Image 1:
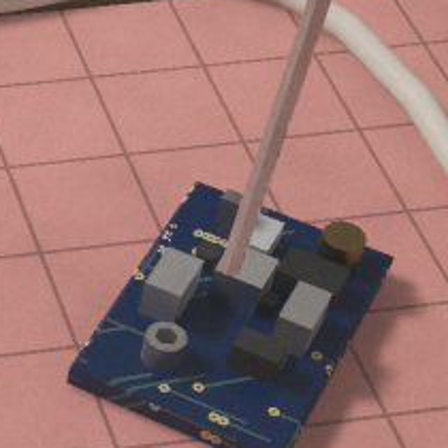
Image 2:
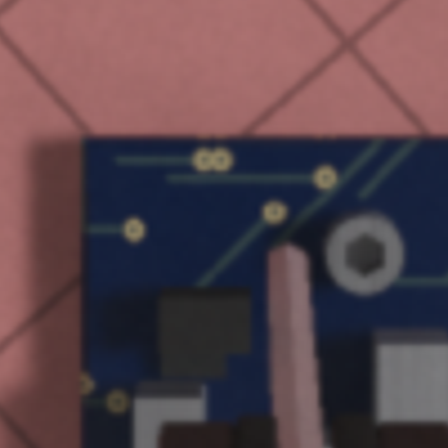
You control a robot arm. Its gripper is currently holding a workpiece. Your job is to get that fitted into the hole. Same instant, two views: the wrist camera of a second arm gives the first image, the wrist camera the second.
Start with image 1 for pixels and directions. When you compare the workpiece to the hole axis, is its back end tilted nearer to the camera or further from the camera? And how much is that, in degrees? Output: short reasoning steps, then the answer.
If it were straight, the workpiece would be seen about 47° from end-on
It's seen about 54° from end-on
Its back end leans 54 - 47 = 7° further from the camera, so its tip points nearer to the camera
Answer: Further, 7 deg

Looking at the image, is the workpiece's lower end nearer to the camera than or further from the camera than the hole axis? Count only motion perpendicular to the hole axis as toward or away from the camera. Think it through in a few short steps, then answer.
Tip at [229, 270], hole at [166, 336]
Gap along the axis ≈ 20.9 mm
Pushed straight in, it lands at [201, 364]
Its miss has a component of 18.9 px nearer to the camera
Scale that way ≈ 4.48 px/mm
Offset = 18.9 / 4.48 = 4.2 mm
Answer: Nearer

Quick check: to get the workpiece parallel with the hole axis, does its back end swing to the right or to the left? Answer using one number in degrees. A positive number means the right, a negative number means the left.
-2

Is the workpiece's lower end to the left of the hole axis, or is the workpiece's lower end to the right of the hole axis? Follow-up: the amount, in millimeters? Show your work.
Tip at [229, 270], hole at [166, 336]
Gap along the axis ≈ 20.9 mm
Pushed straight in, it lands at [201, 364]
Its miss has a component of 41.3 px to the right
Scale that way ≈ 6.42 px/mm
Offset = 41.3 / 6.42 = 6.4 mm
Answer: Right, 6.4 mm

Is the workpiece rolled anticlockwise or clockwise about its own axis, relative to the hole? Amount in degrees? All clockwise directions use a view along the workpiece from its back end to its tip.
Can't tell exactly from this view: somewhere between 23 deg clockwise and 6 deg anticlockwise. A closer look or another angle would help.
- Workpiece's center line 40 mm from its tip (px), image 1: [306, 38]
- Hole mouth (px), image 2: [365, 255]
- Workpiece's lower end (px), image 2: [286, 263]
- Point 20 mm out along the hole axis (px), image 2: [379, 298]
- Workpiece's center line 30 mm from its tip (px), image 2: [295, 402]
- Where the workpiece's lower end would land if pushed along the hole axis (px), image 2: [281, 222]
